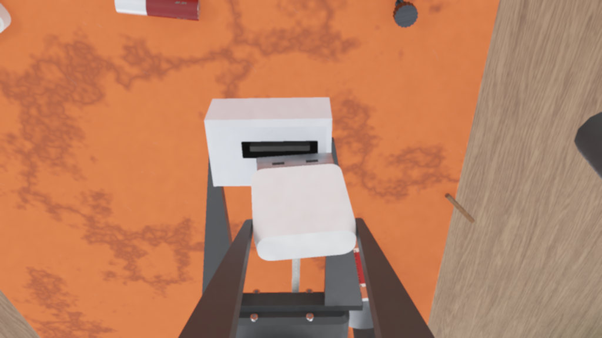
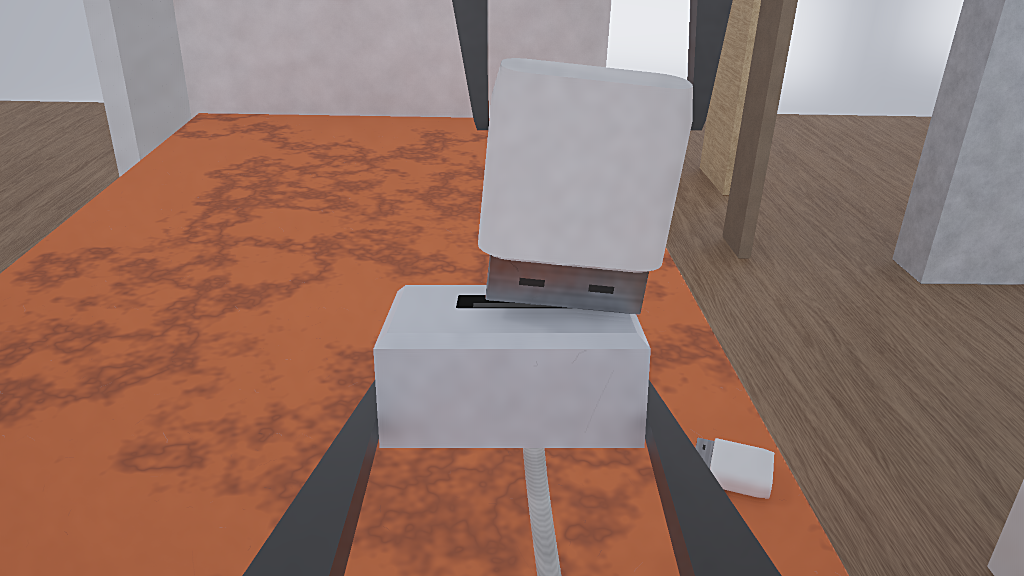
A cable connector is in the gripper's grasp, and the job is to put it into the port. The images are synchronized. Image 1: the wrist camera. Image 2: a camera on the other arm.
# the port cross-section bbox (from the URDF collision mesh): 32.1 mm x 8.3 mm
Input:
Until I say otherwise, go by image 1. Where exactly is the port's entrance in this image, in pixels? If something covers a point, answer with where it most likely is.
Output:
[279, 149]
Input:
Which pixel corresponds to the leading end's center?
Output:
[294, 161]
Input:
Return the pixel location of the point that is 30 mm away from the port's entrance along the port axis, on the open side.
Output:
[276, 190]
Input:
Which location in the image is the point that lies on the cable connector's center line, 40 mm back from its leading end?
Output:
[305, 232]
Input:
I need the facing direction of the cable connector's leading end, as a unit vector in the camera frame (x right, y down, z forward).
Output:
[-0.11, -0.65, 0.76]
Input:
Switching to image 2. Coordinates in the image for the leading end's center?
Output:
[562, 299]
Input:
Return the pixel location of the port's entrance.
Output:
[532, 301]
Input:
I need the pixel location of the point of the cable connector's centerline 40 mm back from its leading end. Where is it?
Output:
[591, 105]
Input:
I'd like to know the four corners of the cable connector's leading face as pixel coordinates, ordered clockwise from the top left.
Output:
[486, 283], [635, 297], [640, 315], [485, 300]
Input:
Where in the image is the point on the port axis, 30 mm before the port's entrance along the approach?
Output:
[534, 160]
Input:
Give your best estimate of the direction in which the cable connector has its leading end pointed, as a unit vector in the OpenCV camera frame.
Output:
[-0.10, 0.89, 0.45]
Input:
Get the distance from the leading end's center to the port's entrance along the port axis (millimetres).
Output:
2.3 mm
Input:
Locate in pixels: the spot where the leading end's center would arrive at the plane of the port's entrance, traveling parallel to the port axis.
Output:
[562, 309]
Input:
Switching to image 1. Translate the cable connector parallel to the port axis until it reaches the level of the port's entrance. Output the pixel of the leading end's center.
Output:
[294, 159]
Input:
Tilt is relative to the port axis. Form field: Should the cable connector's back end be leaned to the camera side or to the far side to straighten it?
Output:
The back end should be leaned 8° to the camera side.
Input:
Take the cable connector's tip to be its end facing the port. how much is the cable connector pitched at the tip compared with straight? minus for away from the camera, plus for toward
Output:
+8°
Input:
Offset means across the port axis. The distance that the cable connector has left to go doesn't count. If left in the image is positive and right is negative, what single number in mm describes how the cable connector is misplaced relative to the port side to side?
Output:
-6.2 mm
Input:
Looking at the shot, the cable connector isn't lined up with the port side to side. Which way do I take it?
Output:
Left
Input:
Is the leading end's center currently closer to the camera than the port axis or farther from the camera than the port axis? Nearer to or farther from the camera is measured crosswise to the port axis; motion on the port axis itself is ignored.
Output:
farther
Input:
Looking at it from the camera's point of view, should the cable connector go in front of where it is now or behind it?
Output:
front
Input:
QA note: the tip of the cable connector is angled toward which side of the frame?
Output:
Left
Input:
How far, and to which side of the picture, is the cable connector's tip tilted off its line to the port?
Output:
7° to the left
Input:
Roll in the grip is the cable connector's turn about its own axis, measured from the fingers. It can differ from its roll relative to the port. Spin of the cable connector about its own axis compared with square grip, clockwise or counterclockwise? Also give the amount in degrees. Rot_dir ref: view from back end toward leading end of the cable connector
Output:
0°
